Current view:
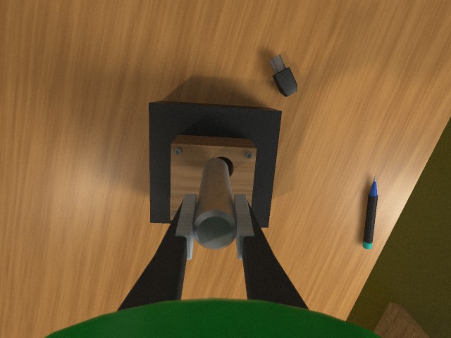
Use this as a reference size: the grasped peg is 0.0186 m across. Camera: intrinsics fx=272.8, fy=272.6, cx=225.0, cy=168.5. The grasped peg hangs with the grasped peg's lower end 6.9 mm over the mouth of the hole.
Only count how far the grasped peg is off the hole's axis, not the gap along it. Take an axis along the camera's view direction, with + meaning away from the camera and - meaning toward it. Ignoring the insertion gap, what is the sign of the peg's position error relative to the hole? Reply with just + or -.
-
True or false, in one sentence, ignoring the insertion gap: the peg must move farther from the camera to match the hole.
True, it must move farther from the camera.
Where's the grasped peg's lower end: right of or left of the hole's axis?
left
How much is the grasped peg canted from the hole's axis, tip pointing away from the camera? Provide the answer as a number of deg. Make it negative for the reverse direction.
0
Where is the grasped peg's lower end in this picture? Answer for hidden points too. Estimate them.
[215, 169]
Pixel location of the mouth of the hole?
[221, 168]
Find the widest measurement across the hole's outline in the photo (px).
25 px
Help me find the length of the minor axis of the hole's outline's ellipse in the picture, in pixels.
24 px
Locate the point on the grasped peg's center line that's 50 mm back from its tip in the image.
[215, 193]
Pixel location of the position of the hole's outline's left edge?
[209, 168]
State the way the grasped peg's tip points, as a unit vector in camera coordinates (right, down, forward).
[-0.03, -0.27, 0.96]
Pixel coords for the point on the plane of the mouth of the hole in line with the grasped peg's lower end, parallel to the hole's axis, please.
[215, 166]
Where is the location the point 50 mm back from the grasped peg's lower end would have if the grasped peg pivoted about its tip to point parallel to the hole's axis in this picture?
[215, 193]
